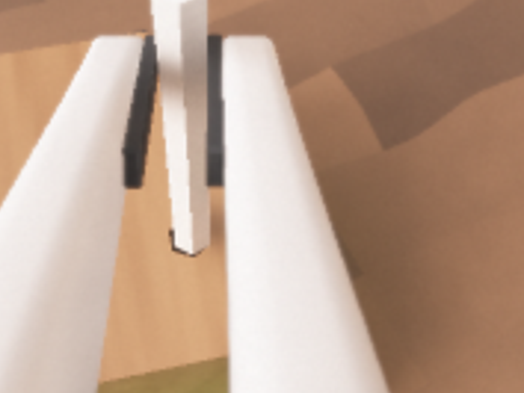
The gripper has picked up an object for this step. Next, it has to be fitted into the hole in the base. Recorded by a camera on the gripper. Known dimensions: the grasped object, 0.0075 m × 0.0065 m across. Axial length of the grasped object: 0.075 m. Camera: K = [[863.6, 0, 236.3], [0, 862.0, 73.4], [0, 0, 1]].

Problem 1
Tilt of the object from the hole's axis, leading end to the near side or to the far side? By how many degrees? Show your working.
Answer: Leading end at [192, 236]
50 mm back along its center line: [185, 94]
If it were straight, that would be at [186, 92]
The difference has a component of 1.8 px to the near side
At about 5.85 px/mm, that's 1.8 / 5.85 = 0.3 mm
Its tail end leans asin(0.3 / 50) = 0° that way
Answer: 0 degrees

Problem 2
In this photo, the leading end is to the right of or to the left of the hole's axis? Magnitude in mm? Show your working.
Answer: Leading end at [192, 236], hole at [189, 236]
Gap along the axis ≈ 1.2 mm
Pushed straight in, it lands at [192, 238]
Its miss has a component of 3.1 px right
Scale that way ≈ 5.23 px/mm
Offset = 3.1 / 5.23 = 0.6 mm
Answer: 0.6 mm right

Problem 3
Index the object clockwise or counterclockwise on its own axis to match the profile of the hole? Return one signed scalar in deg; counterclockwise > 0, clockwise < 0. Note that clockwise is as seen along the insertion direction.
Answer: 11
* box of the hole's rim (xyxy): [168, 217, 210, 257]
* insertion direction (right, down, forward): [-0.02, 0.57, 0.82]
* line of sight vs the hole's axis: 24 degrees
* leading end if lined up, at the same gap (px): [189, 234]
